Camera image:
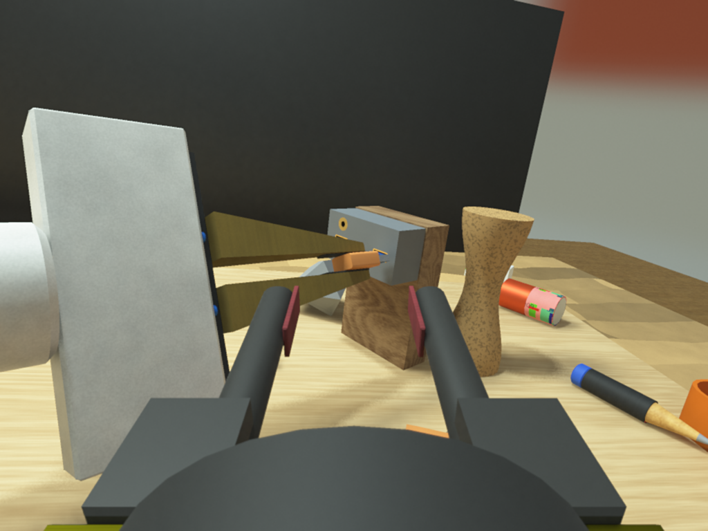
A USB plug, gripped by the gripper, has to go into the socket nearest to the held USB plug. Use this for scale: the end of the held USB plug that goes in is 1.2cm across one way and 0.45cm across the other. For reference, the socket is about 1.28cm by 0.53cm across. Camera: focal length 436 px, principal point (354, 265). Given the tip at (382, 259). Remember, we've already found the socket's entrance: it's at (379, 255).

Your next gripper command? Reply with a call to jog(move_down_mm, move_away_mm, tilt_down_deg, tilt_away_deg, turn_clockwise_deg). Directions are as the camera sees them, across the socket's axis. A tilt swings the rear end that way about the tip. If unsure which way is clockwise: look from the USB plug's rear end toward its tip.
jog(-2.8, 6.0, 2, 1, 28)

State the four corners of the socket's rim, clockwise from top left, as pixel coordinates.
(373, 249), (387, 254), (386, 261), (372, 256)

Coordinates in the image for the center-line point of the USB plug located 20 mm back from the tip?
(361, 261)

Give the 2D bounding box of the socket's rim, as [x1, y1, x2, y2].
[372, 249, 387, 261]

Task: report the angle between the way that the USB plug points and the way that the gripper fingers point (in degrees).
0

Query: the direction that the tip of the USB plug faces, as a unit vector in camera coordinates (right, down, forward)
[0.73, -0.08, 0.68]

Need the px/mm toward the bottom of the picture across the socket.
1.5

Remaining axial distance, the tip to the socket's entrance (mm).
4.1 mm

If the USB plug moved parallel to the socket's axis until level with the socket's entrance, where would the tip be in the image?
(386, 258)
